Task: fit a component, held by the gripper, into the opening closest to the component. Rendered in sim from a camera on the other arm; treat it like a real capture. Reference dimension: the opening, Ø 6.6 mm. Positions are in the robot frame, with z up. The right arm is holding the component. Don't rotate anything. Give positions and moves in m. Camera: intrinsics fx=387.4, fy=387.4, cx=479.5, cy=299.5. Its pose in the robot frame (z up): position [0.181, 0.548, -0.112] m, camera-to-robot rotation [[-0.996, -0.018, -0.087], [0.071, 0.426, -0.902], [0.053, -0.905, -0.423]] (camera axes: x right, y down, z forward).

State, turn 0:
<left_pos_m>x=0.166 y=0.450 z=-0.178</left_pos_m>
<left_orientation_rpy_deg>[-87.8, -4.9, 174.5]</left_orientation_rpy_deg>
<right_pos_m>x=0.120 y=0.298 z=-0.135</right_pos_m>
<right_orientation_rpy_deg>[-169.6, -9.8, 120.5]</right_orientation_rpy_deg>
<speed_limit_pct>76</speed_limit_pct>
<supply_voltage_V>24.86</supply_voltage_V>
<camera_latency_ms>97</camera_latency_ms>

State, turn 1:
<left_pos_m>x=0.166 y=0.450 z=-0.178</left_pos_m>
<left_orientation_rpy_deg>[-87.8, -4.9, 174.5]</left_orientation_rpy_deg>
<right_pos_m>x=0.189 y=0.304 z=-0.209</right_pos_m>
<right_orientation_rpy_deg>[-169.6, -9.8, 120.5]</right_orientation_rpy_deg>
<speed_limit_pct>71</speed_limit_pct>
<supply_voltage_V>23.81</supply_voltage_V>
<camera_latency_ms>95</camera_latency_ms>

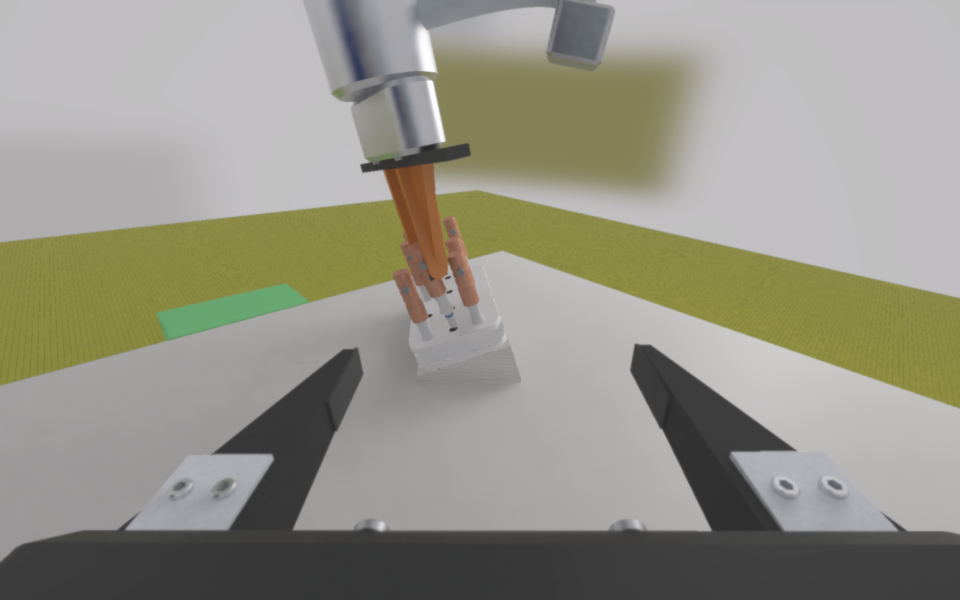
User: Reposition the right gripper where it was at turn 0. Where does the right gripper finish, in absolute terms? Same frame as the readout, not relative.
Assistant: x=0.120 y=0.298 z=-0.135
